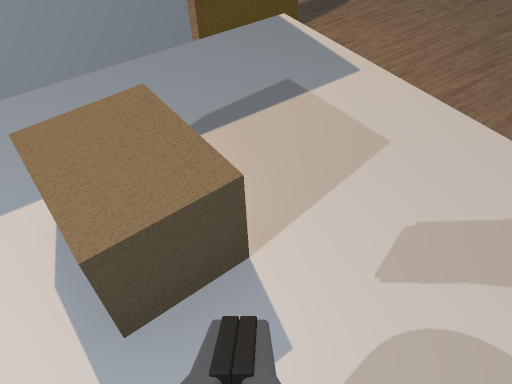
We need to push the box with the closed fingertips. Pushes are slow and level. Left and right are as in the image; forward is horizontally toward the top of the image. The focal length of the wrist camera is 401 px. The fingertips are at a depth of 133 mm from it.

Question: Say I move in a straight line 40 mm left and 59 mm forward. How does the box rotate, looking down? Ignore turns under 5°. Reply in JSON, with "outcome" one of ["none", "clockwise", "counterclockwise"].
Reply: {"outcome": "none"}

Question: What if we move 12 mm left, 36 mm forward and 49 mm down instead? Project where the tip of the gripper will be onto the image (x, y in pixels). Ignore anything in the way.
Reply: (222, 313)

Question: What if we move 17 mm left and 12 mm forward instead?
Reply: (192, 313)

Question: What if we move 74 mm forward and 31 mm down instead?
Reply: (247, 228)

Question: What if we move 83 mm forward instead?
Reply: (245, 172)

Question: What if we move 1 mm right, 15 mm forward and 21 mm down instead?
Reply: (247, 330)
